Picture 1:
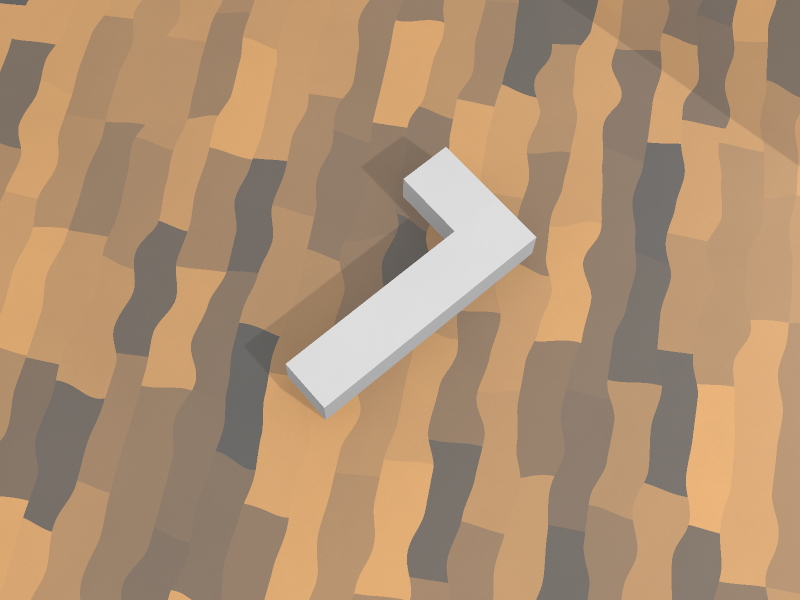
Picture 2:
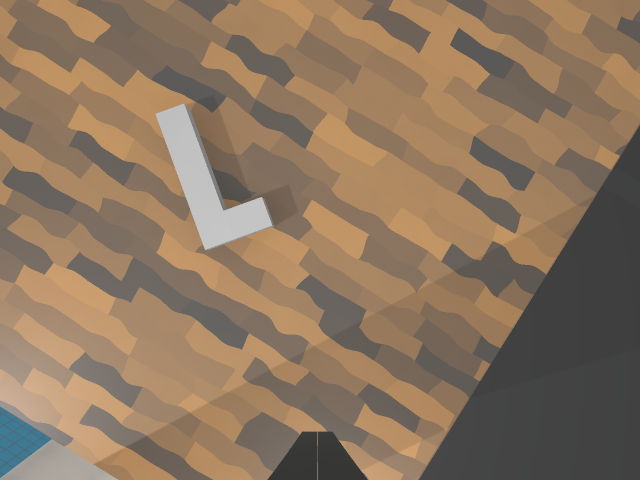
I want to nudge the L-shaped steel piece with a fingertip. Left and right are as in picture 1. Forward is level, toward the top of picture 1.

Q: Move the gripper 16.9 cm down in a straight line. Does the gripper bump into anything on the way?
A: Yes.
